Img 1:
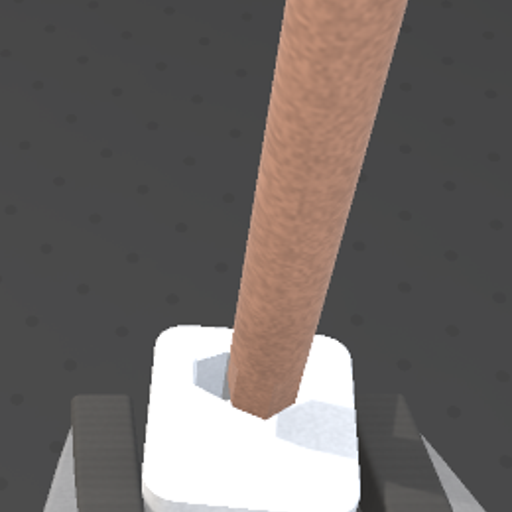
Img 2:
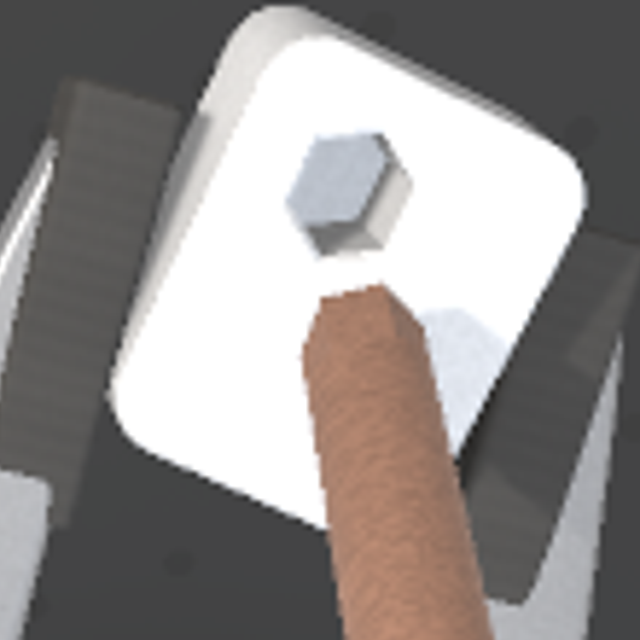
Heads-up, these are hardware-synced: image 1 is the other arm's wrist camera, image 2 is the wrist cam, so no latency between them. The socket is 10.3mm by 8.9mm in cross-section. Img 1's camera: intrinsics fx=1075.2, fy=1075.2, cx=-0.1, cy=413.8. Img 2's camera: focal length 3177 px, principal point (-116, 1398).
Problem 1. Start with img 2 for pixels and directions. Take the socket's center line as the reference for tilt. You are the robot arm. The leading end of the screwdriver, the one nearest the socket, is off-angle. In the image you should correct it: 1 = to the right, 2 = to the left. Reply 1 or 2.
2

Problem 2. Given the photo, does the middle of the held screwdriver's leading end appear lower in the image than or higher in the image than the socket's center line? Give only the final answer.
lower

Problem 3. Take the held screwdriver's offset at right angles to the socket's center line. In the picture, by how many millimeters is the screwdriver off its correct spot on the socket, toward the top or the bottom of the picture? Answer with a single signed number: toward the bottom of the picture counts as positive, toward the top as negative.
+9.6 mm

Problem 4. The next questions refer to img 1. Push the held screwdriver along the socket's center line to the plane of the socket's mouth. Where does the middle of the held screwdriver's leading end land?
(255, 418)

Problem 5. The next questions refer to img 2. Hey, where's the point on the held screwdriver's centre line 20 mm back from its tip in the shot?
(383, 453)

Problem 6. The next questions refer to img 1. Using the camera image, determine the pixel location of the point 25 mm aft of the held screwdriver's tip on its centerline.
(284, 281)

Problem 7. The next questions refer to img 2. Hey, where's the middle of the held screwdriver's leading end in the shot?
(360, 337)

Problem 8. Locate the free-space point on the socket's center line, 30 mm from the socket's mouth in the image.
(436, 282)

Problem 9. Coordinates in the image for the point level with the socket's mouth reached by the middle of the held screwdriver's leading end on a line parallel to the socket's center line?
(346, 320)

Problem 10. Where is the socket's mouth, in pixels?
(353, 196)

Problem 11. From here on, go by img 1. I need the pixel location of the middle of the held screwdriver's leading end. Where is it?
(260, 391)

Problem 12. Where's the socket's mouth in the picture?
(227, 372)

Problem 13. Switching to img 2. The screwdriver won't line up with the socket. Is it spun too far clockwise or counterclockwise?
It's spun 9.2° too far counterclockwise.

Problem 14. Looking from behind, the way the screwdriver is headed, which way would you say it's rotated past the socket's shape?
Counterclockwise.

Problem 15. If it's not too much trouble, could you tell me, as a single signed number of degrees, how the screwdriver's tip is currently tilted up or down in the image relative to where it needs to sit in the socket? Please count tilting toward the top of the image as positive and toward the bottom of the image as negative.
+11.2°

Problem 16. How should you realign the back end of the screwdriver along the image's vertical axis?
Tilt it up

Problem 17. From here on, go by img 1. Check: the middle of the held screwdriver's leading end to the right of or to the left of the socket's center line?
right

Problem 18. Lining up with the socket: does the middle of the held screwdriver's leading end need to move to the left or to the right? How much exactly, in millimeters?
4.9 mm left
